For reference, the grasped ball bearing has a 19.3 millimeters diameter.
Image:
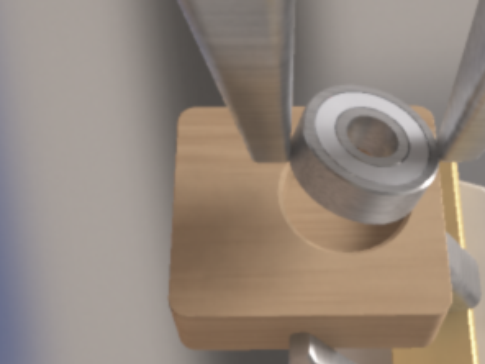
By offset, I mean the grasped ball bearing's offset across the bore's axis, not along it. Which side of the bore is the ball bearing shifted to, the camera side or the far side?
The camera side, 5 mm.
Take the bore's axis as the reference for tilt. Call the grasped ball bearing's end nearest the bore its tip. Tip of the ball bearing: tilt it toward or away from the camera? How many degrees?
Away, 15°
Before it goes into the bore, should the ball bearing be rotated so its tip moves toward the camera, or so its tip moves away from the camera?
It should be rotated so its tip moves away from the camera.
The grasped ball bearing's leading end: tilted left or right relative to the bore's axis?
left
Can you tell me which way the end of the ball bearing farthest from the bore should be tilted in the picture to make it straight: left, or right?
Left
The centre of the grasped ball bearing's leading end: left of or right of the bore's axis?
right
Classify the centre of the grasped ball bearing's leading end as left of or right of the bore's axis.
right
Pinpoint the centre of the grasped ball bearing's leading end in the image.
(356, 166)
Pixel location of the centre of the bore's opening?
(345, 192)
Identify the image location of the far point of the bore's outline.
(353, 138)
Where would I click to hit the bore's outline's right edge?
(408, 201)
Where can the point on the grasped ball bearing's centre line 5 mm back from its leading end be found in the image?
(369, 142)
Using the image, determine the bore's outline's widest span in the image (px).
126 px
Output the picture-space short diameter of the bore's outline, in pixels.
111 px
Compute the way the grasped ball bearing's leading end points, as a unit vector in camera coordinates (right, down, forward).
[-0.29, 0.63, 0.72]
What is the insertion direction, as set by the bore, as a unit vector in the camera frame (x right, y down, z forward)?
[-0.01, 0.47, 0.88]
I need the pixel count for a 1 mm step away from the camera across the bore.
5.7
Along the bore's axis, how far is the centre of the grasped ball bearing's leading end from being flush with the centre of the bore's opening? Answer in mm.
17 mm
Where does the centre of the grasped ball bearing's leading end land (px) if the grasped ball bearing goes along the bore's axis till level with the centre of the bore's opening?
(348, 219)
